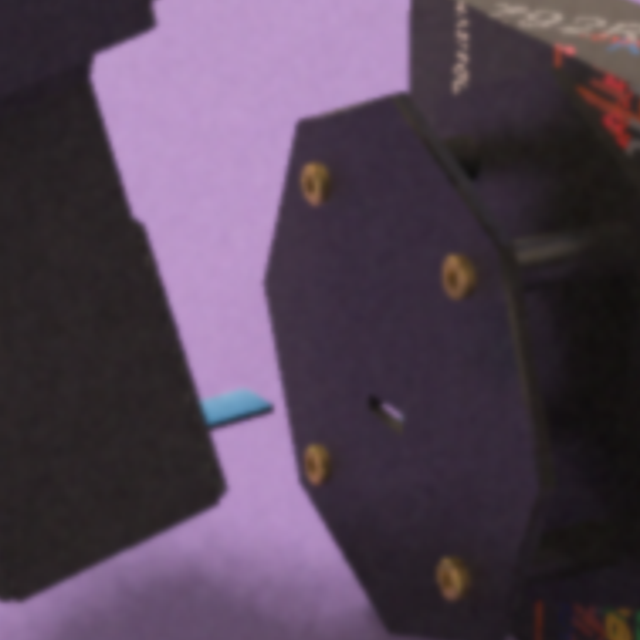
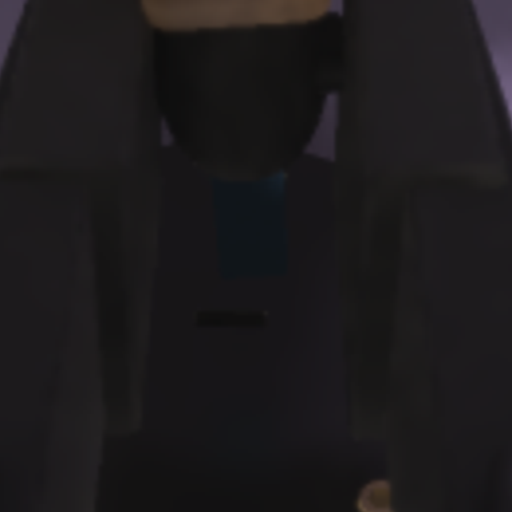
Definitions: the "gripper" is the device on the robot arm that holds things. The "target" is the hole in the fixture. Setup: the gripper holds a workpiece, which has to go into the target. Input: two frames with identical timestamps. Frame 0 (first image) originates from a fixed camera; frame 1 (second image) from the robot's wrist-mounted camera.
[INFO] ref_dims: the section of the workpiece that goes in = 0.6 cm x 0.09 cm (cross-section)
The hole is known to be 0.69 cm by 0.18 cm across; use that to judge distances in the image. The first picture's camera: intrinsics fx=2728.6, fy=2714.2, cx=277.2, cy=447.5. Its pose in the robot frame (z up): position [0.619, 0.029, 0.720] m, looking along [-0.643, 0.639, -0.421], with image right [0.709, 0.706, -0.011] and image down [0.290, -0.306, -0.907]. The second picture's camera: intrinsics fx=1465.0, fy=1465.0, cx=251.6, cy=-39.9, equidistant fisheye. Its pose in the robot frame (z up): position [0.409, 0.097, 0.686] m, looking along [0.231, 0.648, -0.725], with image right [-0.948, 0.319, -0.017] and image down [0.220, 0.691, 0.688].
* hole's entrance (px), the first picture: (385, 413)
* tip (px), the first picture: (260, 400)
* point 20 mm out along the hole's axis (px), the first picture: (201, 452)
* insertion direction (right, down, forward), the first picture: [0.90, -0.19, 0.39]
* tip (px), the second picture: (254, 273)
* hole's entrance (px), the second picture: (230, 318)
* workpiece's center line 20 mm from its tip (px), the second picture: (244, 120)
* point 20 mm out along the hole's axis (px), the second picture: (230, 194)
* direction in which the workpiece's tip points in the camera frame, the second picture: [0.04, 0.76, 0.65]
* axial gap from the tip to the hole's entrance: 12.6 mm
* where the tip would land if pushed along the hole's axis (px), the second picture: (252, 346)
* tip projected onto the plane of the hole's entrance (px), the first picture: (374, 376)

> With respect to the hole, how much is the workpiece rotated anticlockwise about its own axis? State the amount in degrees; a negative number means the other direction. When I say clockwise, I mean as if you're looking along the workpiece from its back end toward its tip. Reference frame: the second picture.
4

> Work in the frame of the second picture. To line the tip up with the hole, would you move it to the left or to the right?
left

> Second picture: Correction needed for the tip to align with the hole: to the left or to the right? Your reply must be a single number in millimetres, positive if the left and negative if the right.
2.1

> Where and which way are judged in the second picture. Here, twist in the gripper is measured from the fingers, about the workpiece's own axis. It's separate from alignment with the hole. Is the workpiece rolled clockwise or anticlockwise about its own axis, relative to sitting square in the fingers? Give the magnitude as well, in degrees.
4° anticlockwise

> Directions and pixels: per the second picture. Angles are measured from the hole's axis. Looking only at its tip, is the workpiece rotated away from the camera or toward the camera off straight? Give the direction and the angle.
Toward the camera, 3°

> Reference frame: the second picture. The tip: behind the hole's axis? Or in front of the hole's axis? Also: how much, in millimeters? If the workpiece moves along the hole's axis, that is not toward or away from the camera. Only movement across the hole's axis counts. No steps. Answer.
3.2 mm in front

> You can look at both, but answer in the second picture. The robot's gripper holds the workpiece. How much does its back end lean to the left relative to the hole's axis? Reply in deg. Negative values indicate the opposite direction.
3

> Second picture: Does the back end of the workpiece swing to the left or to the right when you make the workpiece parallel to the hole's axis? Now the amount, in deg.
3° right

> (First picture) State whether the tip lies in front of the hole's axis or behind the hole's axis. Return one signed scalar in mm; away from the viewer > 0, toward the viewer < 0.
0.5

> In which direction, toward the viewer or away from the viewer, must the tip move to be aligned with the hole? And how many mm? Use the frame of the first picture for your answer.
0.5 mm toward
